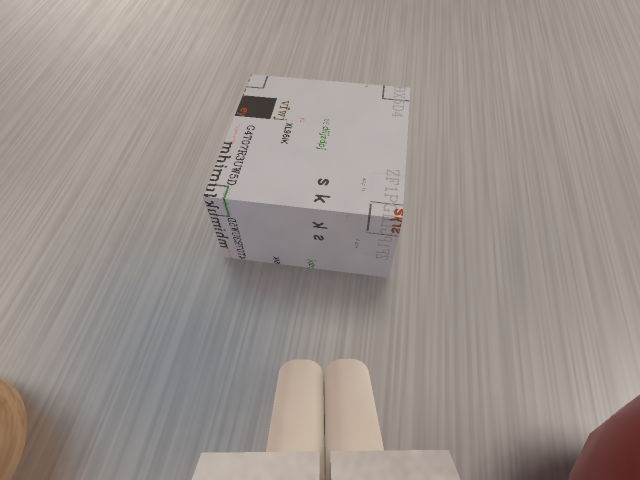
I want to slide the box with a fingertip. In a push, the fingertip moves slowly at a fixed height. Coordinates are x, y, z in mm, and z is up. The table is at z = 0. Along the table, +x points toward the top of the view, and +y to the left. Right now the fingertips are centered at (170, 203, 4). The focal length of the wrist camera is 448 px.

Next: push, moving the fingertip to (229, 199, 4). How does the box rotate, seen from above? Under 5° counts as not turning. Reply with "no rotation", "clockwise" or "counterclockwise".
counterclockwise

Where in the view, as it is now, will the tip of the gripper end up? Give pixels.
(333, 217)

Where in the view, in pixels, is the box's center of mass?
(317, 172)
